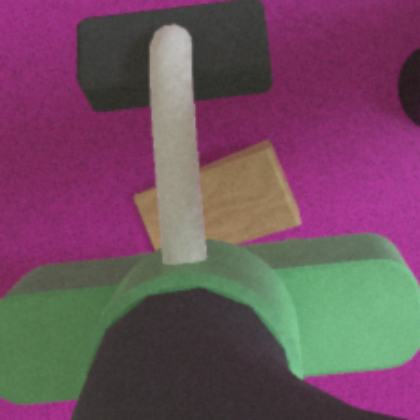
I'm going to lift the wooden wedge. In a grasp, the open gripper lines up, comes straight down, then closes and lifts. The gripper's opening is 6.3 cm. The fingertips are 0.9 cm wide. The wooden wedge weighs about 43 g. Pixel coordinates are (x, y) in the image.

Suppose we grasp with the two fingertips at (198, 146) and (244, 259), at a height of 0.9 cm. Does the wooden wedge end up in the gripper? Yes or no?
Yes
